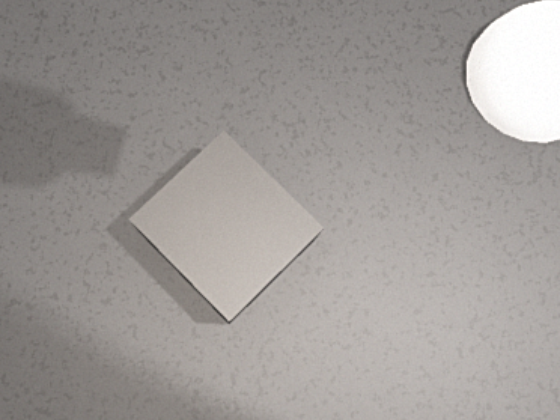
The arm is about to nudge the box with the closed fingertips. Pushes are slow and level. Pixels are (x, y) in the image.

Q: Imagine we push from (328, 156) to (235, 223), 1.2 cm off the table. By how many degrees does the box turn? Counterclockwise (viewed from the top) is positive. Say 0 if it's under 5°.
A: 0
